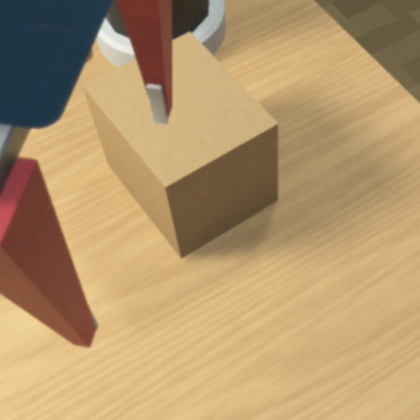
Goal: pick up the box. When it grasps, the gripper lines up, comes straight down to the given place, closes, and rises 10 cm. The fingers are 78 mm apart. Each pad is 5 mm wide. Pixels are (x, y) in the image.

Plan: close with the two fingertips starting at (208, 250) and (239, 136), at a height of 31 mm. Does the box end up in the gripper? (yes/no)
no
